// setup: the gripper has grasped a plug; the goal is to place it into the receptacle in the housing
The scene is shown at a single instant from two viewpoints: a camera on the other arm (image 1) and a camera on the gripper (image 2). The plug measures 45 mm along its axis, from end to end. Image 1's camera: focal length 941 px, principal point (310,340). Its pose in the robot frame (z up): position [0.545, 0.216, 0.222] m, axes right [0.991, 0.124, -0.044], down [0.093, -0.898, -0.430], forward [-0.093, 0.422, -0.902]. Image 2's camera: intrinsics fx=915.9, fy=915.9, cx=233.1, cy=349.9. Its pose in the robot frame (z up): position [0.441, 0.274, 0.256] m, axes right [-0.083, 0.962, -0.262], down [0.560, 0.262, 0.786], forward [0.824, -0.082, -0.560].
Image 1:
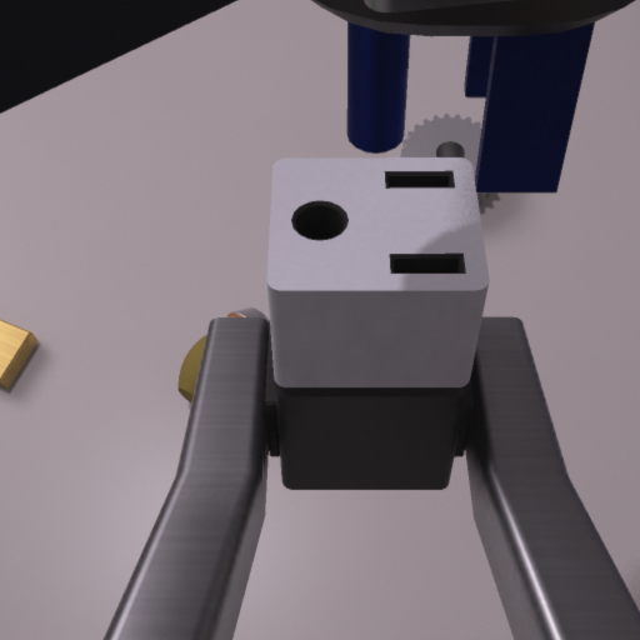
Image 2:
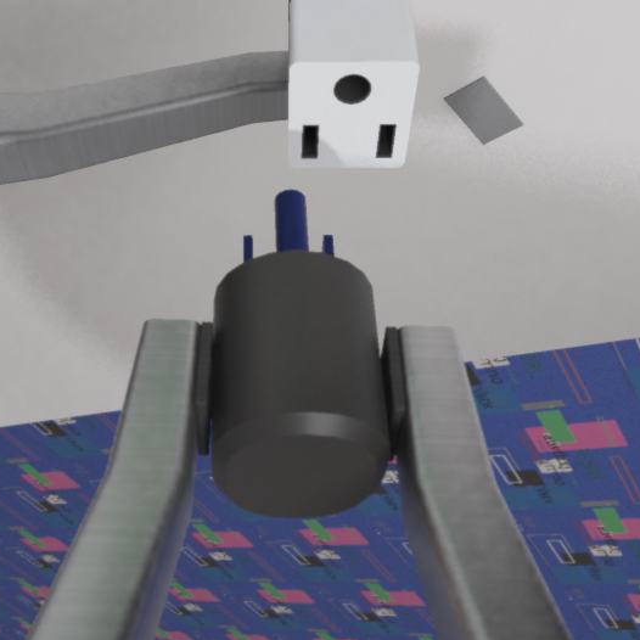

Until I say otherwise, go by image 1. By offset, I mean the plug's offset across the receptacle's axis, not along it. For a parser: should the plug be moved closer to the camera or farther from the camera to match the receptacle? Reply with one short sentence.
It should be moved farther from the camera.

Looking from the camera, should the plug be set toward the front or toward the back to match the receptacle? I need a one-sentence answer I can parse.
It should be set toward the back.

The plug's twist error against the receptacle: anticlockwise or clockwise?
The twist error is clockwise.

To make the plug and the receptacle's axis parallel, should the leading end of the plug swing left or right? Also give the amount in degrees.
left, 0.9°

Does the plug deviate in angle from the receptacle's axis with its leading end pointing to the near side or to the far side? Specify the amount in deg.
near side, 1.9°
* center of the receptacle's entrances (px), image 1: (375,220)
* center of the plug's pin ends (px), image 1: (445,140)
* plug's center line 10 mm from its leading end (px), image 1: (456,33)
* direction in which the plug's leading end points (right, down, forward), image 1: [0.03, 0.65, 0.76]
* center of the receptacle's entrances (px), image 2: (350,118)
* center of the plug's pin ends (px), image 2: (288,224)
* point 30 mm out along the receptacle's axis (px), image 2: (357,258)
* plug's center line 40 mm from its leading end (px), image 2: (298,448)
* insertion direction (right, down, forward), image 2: [0.03, -0.83, 0.56]
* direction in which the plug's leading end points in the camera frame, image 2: [0.00, -0.82, 0.57]
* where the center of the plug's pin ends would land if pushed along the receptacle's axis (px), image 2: (288,140)
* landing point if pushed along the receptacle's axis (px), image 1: (426,290)
